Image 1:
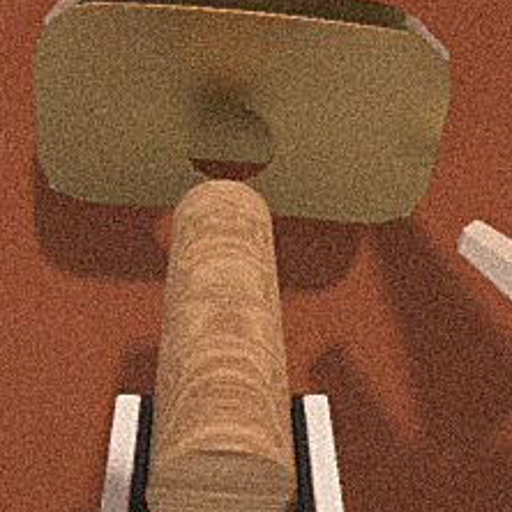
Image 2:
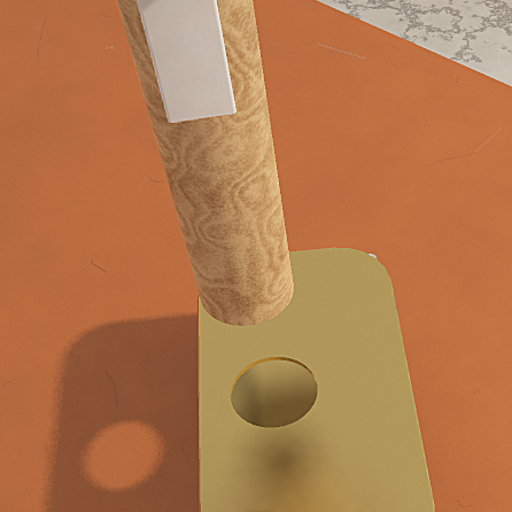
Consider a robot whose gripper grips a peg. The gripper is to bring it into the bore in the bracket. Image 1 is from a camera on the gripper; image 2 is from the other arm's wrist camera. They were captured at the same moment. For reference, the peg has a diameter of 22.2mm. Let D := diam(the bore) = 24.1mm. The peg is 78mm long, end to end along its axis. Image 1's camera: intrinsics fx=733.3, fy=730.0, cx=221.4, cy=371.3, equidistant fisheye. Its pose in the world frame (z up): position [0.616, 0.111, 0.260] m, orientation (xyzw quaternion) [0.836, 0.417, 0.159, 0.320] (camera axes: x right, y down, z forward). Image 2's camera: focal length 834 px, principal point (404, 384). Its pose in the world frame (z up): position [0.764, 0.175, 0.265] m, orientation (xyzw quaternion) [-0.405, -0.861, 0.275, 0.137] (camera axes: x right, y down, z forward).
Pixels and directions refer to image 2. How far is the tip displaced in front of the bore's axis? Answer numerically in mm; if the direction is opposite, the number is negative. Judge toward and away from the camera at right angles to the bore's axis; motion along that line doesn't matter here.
-2.4

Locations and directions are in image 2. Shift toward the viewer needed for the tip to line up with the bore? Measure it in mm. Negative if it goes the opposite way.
+2.4
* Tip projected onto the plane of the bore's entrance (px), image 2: (266, 385)
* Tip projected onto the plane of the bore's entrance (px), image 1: (222, 151)
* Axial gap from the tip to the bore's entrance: 39.3 mm
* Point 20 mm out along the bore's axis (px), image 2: (265, 346)
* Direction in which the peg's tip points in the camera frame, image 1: [0.00, -0.67, 0.74]

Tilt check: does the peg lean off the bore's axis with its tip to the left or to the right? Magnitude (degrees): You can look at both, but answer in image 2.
0°
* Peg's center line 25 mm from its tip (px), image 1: (221, 286)
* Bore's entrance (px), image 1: (230, 146)
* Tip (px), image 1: (221, 223)
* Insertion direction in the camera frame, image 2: [-0.01, 0.58, 0.81]

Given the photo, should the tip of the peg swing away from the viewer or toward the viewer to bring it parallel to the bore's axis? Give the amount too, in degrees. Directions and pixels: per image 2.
0°
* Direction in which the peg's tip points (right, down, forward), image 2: [-0.01, 0.58, 0.81]
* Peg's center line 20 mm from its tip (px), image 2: (234, 229)
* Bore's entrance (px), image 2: (274, 391)
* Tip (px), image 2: (247, 290)
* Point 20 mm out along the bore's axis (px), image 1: (231, 178)
